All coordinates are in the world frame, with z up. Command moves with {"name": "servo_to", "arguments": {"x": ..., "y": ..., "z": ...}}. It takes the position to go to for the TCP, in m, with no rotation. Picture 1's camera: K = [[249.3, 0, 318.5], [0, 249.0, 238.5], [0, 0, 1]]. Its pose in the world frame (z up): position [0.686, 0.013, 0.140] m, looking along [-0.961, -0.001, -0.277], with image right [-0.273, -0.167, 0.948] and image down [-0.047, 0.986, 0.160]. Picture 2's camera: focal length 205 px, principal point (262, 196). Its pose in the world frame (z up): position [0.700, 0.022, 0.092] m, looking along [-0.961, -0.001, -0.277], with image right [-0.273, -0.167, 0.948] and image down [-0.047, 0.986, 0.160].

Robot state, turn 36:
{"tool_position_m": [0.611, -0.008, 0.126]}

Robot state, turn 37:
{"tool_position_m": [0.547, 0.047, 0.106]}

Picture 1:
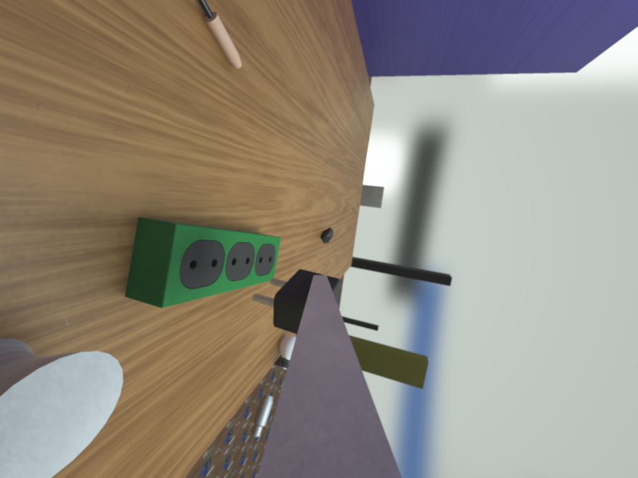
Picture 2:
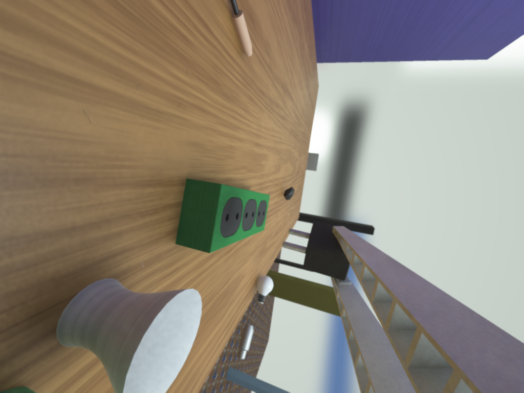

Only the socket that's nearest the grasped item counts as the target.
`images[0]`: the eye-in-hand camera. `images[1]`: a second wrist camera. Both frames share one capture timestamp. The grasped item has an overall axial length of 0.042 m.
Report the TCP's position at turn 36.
[0.611, -0.008, 0.126]
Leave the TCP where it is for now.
{"name": "servo_to", "arguments": {"x": 0.547, "y": 0.047, "z": 0.106}}
